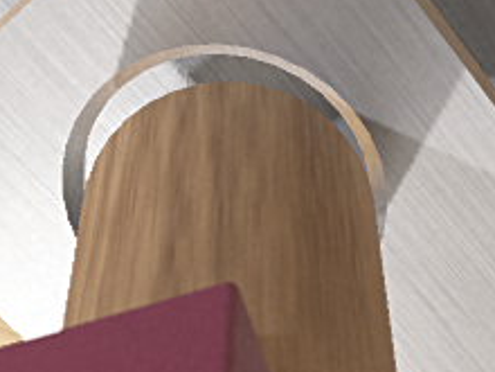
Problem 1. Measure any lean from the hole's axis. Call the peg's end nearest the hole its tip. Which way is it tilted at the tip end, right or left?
left
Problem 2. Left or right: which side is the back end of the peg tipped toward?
Right
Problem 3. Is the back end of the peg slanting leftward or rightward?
It slants rightward.
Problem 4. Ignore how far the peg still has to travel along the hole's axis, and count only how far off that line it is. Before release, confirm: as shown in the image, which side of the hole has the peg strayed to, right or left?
Right
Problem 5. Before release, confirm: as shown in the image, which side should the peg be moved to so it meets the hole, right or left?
Left
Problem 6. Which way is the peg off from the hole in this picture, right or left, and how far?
Right, 1 mm
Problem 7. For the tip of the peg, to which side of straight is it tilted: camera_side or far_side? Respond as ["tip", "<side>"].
["tip", "far_side"]
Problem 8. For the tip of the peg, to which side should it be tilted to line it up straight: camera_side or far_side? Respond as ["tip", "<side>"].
["tip", "camera_side"]
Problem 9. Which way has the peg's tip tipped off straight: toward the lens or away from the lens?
Away from the lens, by 6°.
